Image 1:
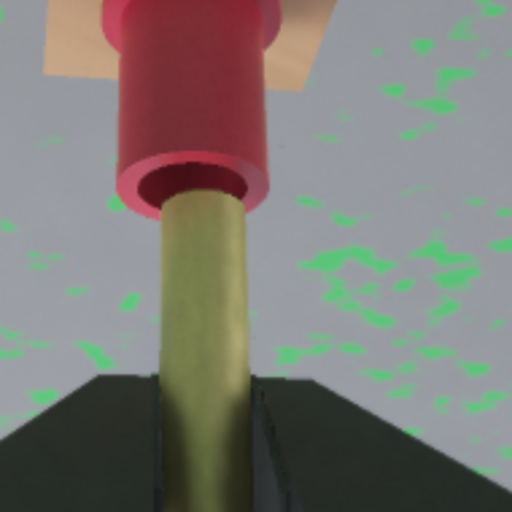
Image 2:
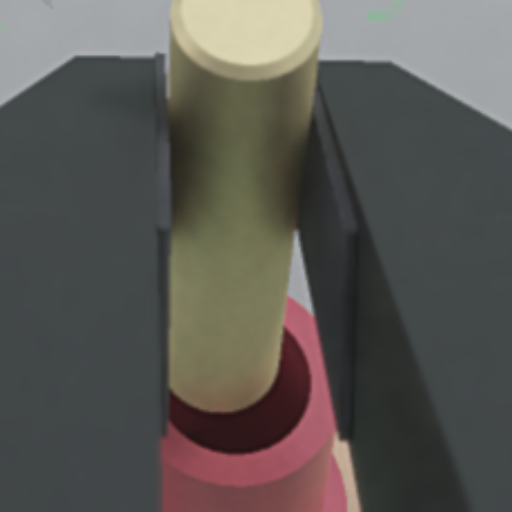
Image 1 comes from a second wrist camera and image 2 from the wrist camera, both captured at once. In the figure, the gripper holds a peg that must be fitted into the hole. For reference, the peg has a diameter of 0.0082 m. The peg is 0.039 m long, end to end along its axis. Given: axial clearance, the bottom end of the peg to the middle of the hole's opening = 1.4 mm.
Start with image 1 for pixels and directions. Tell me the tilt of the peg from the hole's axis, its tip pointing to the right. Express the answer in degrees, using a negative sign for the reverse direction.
0

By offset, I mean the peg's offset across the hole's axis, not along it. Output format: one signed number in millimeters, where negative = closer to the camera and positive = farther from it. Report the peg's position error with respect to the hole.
0.7

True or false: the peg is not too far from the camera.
False

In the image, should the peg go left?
Yes

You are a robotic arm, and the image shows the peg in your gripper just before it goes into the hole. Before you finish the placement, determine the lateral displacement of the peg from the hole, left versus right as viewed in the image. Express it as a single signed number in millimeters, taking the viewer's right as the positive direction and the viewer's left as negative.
+1.0 mm
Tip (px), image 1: [203, 205]
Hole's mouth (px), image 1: [192, 189]
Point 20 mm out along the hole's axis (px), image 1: [193, 385]
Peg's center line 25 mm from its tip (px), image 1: [205, 458]
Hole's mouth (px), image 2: [232, 378]
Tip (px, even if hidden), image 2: [217, 358]
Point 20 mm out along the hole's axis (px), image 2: [246, 224]
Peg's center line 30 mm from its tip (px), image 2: [238, 109]
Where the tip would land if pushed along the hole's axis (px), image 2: [217, 368]
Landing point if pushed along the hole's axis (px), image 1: [202, 193]

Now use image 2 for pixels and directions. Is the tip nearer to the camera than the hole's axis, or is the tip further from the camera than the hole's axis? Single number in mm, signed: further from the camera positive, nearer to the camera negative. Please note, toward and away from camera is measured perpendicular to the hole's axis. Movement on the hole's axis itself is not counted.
0.6
